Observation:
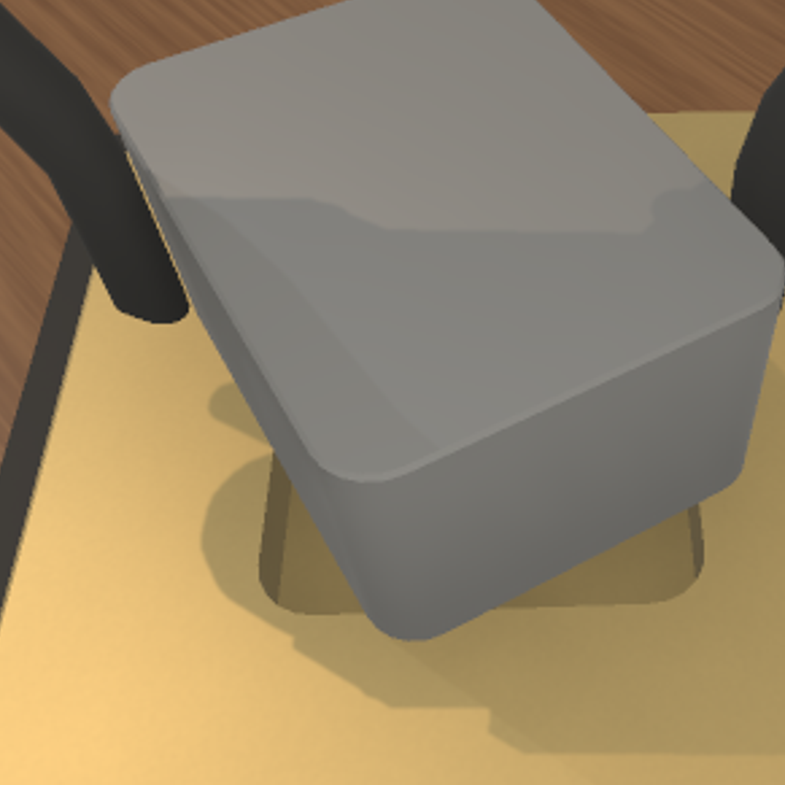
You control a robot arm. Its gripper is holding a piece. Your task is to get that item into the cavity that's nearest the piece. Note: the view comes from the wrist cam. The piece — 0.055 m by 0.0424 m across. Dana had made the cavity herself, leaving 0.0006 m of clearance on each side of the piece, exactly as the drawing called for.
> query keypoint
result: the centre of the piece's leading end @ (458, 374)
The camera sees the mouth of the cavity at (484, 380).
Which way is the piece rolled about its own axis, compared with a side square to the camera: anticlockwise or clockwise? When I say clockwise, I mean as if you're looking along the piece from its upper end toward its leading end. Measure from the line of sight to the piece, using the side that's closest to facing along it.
Anticlockwise
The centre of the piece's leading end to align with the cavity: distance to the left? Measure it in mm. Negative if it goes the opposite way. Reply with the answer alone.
-3
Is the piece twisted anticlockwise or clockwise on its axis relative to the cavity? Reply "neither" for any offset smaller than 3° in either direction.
Anticlockwise
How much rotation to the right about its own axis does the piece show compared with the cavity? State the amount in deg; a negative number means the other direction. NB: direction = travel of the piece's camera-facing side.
29
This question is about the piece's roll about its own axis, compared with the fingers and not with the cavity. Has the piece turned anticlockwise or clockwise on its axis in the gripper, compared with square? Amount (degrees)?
Anticlockwise, 31°
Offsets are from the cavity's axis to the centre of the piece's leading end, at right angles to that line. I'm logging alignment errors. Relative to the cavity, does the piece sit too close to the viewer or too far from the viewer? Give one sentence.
It sits too far from the viewer.
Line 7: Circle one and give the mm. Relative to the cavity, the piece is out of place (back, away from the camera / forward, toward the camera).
Back, away from the camera, 1 mm
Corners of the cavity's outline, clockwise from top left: (305, 206), (663, 199), (710, 601), (251, 617)
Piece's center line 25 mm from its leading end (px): (432, 189)
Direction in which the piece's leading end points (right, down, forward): [-0.02, 0.52, 0.86]
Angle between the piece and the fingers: 0°
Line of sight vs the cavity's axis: 40°
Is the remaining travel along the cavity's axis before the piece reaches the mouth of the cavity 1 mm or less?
Yes
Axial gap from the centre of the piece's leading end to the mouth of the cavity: 0 mm
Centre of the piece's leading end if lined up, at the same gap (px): (484, 380)
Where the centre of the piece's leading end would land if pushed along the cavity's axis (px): (458, 375)
